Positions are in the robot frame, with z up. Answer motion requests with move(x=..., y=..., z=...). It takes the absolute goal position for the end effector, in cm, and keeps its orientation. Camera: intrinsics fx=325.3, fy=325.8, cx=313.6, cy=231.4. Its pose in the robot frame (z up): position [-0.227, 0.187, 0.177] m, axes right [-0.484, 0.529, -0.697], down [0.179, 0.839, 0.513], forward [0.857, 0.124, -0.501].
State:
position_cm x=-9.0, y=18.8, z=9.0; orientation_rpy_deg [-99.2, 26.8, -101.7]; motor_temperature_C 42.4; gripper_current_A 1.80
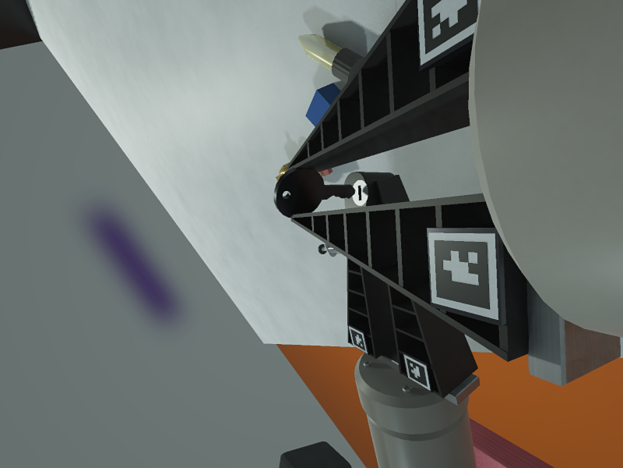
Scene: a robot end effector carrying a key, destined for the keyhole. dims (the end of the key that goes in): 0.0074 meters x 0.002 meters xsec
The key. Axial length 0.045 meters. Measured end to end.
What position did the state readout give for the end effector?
x=-9.0, y=18.8, z=9.0
